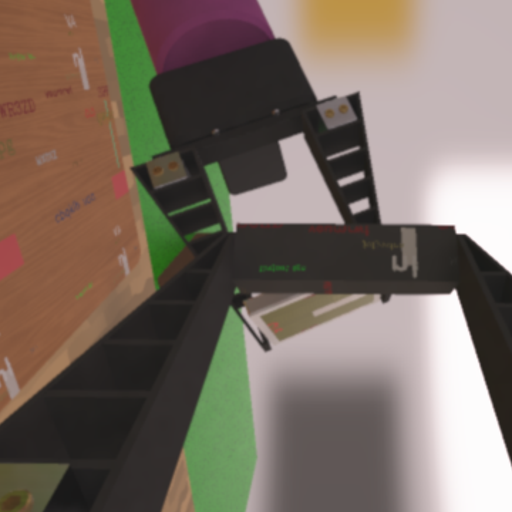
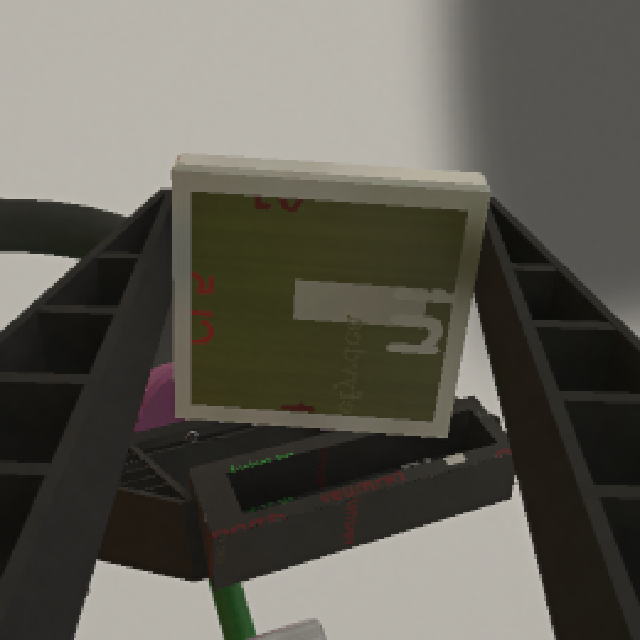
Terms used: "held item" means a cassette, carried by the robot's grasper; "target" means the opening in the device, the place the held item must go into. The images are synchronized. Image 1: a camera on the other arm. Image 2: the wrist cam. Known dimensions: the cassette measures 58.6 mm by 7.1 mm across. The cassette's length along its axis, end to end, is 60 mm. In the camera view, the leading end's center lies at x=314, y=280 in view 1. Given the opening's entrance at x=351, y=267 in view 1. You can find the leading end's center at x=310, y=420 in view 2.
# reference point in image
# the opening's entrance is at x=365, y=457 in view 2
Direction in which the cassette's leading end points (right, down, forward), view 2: [-0.05, 0.90, 0.44]
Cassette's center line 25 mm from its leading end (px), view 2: x=318, y=325
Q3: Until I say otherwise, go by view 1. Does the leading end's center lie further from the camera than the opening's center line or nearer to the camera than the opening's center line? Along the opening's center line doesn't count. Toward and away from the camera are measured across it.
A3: Further
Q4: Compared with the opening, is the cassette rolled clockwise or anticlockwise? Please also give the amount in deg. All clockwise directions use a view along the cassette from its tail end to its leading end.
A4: Clockwise, 24 degrees
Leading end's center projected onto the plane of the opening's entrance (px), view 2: x=308, y=472
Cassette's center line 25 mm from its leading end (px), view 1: x=319, y=298
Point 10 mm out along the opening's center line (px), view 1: x=350, y=275
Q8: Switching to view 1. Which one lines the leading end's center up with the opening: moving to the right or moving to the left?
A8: Right
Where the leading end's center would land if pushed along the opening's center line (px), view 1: x=312, y=266
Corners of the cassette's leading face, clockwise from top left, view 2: x=183, y=402, x=439, y=421, x=441, y=437, x=179, y=418
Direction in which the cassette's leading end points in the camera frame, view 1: [-0.04, -0.37, -0.93]
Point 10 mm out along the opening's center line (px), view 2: x=368, y=424
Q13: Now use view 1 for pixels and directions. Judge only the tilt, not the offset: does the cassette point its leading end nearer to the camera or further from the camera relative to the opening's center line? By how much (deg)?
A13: Further, 1 degree
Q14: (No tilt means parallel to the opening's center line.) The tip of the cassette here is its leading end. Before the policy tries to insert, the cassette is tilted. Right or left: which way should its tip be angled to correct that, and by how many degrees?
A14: Right, 2 degrees
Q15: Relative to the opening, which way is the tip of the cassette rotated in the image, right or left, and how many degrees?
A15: Left, 2 degrees
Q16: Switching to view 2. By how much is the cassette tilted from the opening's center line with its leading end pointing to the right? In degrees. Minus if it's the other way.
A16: -1
